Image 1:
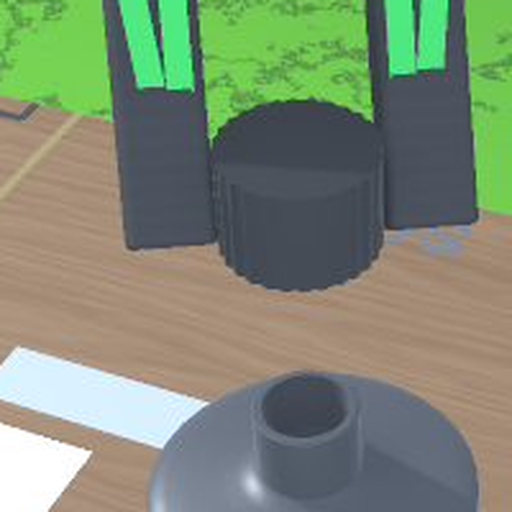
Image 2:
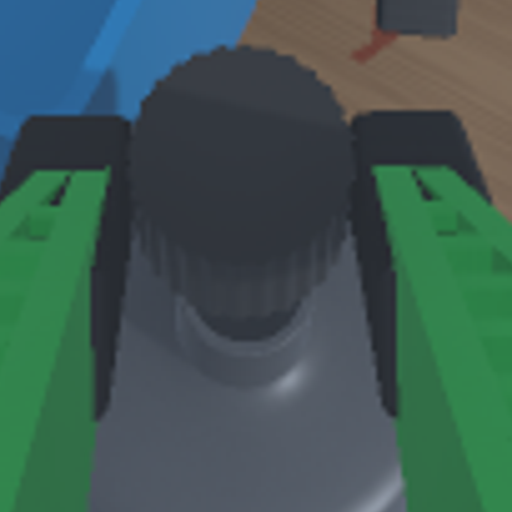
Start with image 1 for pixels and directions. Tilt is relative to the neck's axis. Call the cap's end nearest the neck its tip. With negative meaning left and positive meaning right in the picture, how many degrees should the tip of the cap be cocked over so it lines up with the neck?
2°
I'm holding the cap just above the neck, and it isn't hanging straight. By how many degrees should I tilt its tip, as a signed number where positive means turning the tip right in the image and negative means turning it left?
2°
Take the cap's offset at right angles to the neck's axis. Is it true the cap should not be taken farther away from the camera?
Yes
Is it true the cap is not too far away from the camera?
No
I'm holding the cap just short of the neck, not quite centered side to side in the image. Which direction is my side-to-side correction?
Leftward.
